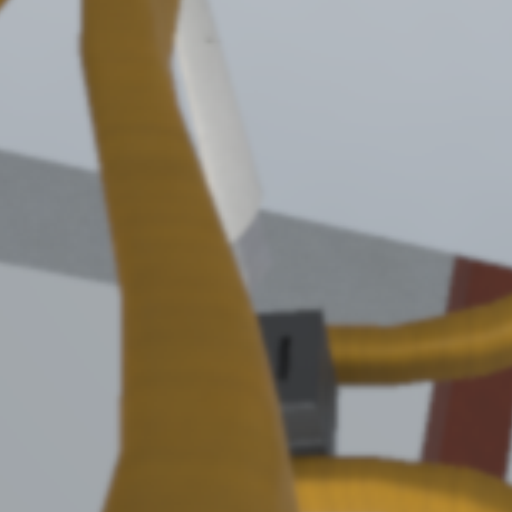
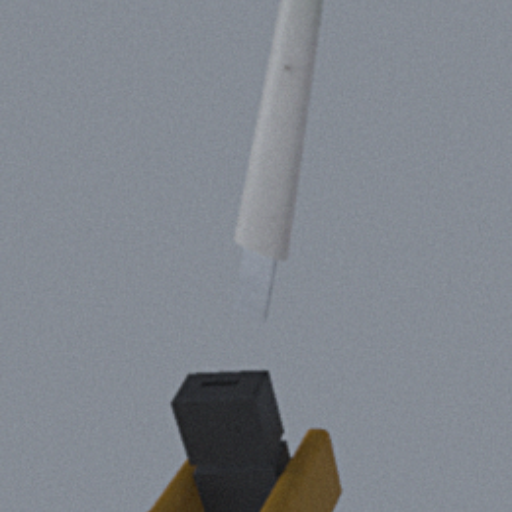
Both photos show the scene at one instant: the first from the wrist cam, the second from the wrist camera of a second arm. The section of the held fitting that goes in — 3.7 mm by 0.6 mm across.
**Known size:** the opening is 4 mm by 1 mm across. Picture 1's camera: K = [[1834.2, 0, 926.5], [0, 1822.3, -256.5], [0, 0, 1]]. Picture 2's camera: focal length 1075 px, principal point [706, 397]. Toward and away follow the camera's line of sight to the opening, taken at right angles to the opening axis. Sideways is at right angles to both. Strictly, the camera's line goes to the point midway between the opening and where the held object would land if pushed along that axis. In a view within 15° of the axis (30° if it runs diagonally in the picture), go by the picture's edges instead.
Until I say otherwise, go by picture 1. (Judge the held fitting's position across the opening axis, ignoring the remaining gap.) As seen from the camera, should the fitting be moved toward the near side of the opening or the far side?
near

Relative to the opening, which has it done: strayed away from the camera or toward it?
away

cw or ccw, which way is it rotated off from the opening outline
cw

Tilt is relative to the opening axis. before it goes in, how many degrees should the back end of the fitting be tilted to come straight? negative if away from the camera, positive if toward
+20°

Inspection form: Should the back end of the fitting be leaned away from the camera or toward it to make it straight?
The back end should be leaned 20° toward the camera.

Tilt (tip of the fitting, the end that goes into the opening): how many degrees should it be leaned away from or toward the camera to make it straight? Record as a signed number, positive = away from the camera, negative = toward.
20°
